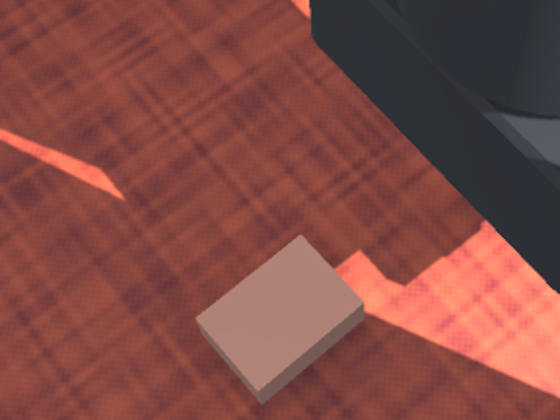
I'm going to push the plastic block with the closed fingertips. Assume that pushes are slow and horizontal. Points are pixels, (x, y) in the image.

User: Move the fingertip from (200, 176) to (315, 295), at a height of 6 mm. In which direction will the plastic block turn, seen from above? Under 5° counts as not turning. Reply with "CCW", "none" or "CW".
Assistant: CW
